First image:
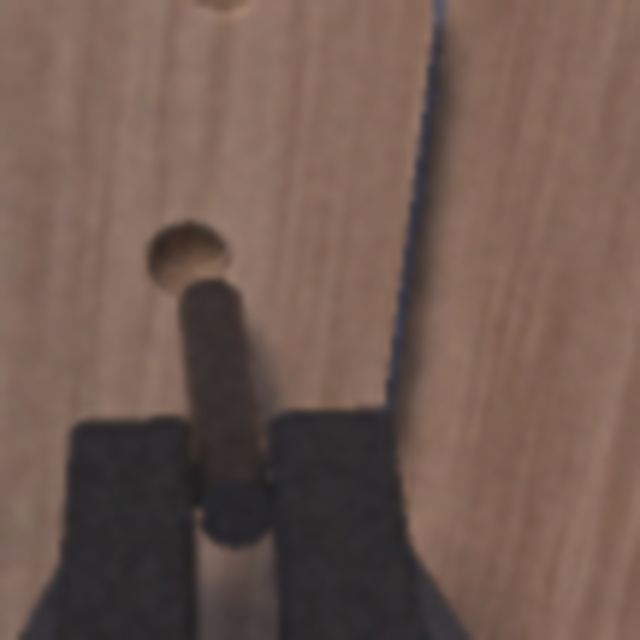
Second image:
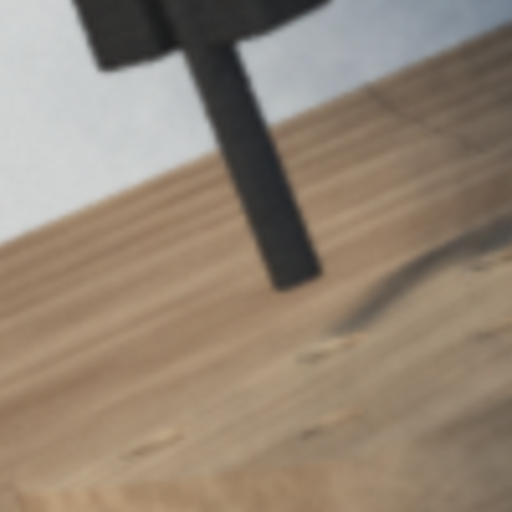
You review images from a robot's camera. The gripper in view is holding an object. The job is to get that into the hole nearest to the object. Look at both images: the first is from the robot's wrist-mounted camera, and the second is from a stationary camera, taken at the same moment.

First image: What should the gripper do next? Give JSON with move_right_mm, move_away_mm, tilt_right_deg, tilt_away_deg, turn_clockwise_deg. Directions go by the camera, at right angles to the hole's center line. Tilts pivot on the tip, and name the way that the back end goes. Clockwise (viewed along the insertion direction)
{"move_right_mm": -1.4, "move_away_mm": -0.5, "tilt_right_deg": -3, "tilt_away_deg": -1, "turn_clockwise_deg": 0}
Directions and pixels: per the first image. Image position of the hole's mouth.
(189, 265)
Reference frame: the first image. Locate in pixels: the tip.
(210, 308)
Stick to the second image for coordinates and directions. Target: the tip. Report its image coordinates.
(299, 282)
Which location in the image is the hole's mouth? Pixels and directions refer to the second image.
(331, 347)
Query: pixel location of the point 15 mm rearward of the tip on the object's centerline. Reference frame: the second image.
(233, 111)
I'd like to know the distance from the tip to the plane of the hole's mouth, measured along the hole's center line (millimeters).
5.7 mm
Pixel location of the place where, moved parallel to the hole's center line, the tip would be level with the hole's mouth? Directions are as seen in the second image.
(322, 347)
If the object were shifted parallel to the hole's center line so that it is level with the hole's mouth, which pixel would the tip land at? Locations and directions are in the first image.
(209, 271)
